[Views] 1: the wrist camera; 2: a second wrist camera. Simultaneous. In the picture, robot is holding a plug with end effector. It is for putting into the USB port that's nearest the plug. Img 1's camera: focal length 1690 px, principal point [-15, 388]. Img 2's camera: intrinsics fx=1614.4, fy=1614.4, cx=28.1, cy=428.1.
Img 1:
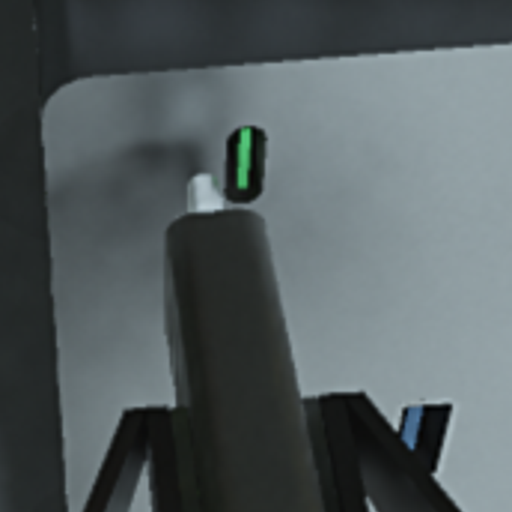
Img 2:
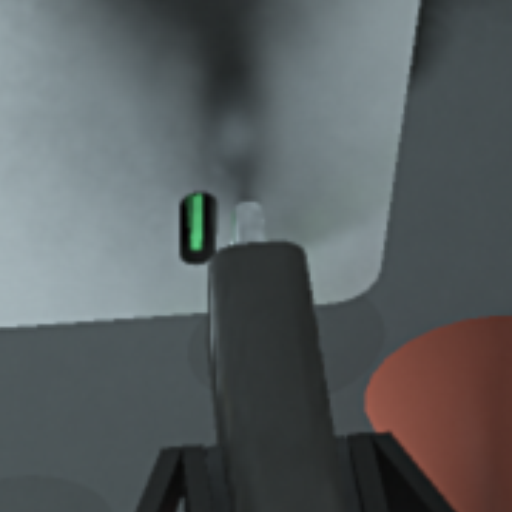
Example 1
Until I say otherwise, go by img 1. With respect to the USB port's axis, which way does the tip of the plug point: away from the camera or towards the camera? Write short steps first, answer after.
Tip at [202, 209]
20 mm back along its center line: [235, 401]
If it were straight, that would be at [231, 407]
The difference has a component of 5.5 px towards the camera
At about 7.87 px/mm, that's 5.5 / 7.87 = 0.7 mm
Its back end leans asin(0.7 / 20) = 2° that way, so its tip points away from the camera
So: Away

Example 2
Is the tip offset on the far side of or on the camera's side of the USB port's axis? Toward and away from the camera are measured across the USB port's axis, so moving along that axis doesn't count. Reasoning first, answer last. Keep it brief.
Img 1: tip at [202, 209], USB port at [245, 165]
Img 2: tip at [245, 233], USB port at [198, 229]
Let g be the gap along the axis, d the offset away from img 1's camera, and s the offset to the right in img 1
s ≈ -4.0 mm
In img 1 it looks 2.8 mm out along the axis: 0.73 g + 0.69 d + 0.01 s = 2.8
In img 2 it looks 0.9 mm out along the axis: 0.73 g - 0.69 d + 0.03 s = 0.9
Solving: g = 2.6 mm, d = 1.3 mm
So: Far side

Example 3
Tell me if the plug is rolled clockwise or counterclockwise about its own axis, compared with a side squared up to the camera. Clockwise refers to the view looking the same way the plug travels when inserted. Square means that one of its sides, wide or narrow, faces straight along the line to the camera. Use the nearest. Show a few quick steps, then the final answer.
Across its tip, its midline runs from [186, 210] to [217, 207]
Square to the camera, that would run from [186, 212] to [217, 206]
So it's rolled about 8° clockwise
So: Clockwise

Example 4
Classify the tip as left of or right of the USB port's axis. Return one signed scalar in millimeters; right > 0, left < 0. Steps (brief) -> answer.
Tip at [202, 209], USB port at [245, 165]
Gap along the axis ≈ 2.6 mm
Pushed straight in, it lands at [198, 185]
Its miss has a component of 49.1 px left
Scale that way ≈ 12.32 px/mm
Offset = 49.1 / 12.32 = 4.0 mm
So: -4.0
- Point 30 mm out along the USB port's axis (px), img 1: [297, 471]
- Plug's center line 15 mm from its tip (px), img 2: [264, 376]
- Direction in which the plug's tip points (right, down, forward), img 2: [-0.02, -0.82, 0.57]
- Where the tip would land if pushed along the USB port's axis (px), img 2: [242, 210]
